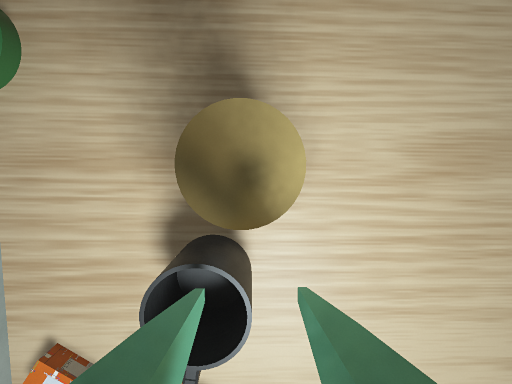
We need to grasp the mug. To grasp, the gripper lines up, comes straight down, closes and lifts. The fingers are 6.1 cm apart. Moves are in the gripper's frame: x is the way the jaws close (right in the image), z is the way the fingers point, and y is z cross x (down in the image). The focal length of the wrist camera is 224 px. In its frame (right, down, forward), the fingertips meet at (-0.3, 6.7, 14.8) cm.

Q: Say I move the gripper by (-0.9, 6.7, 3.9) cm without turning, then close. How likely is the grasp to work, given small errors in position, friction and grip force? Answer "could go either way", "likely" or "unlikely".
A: unlikely

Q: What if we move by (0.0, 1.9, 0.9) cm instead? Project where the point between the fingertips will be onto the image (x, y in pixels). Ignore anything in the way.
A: (251, 312)

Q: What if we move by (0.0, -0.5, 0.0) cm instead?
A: (251, 287)

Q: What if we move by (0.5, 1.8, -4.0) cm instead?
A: (261, 371)

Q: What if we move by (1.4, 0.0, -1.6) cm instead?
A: (275, 307)

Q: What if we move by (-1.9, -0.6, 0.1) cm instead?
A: (223, 284)

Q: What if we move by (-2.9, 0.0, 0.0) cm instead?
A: (207, 294)

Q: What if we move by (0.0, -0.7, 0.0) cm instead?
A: (251, 283)
